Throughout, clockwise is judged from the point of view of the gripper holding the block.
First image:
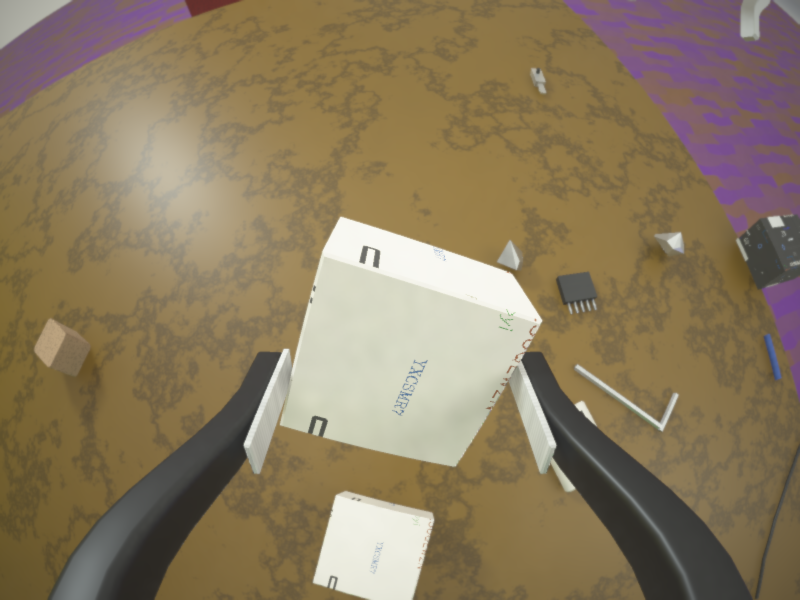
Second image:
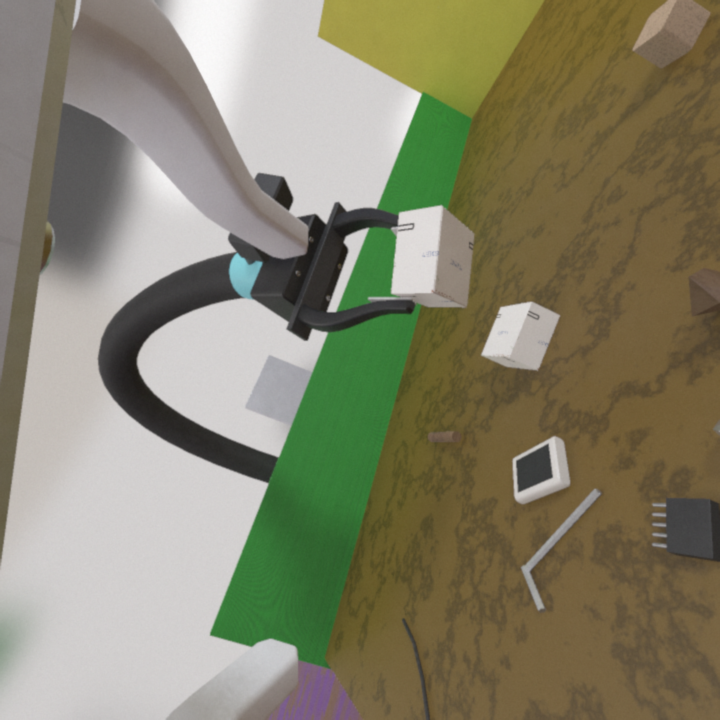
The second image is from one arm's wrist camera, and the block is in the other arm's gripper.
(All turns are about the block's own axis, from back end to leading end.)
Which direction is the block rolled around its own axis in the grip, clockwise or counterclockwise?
Clockwise

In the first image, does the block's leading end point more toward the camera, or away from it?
Away

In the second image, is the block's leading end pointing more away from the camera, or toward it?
Toward
